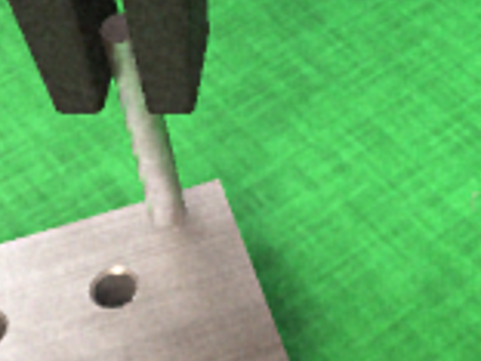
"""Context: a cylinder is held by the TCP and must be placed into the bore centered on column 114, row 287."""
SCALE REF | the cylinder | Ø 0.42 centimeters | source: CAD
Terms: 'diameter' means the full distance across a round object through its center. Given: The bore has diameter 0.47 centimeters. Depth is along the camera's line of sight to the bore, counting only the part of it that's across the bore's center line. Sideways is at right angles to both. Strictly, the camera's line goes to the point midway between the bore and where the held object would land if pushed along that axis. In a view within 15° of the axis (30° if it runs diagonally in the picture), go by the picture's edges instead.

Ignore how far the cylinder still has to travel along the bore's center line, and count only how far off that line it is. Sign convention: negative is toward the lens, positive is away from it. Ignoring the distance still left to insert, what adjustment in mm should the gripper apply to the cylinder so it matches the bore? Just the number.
-8

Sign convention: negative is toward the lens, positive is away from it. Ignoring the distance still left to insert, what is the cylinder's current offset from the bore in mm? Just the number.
8

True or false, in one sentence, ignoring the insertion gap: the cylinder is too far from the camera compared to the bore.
True, it is too far from the camera.

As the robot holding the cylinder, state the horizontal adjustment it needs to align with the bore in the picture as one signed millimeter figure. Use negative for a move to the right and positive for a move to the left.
+8 mm
